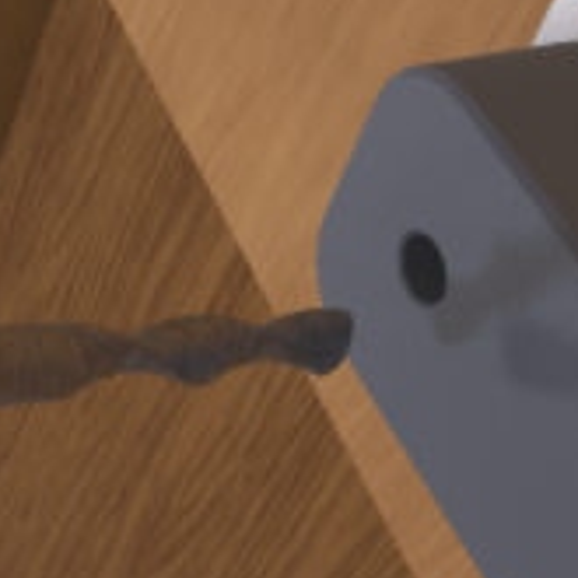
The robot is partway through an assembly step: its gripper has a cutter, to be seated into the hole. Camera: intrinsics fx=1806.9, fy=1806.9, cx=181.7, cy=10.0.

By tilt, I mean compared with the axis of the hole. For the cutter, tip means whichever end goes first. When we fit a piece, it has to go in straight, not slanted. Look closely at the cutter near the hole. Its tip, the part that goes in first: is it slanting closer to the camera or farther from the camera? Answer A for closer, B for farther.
B
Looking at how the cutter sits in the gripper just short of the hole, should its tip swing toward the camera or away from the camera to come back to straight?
Its tip should swing 16.8° toward the camera.
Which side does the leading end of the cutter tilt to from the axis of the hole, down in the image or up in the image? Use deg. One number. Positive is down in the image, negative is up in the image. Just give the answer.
6.6
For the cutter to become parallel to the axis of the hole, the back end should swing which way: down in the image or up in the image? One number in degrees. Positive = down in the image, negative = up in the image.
6.6
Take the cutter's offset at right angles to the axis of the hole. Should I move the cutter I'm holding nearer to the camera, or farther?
I should move it nearer.
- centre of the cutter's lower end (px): (338, 340)
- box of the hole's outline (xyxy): [399, 233, 444, 306]
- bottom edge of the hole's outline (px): (430, 306)
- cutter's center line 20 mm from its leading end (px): (203, 350)
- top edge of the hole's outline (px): (412, 233)
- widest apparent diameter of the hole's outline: 75 px
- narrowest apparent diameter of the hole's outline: 42 px
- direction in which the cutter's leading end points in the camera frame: [0.72, 0.08, 0.69]
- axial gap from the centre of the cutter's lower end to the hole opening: 10.9 mm
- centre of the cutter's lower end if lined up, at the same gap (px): (337, 289)
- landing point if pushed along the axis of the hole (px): (421, 320)
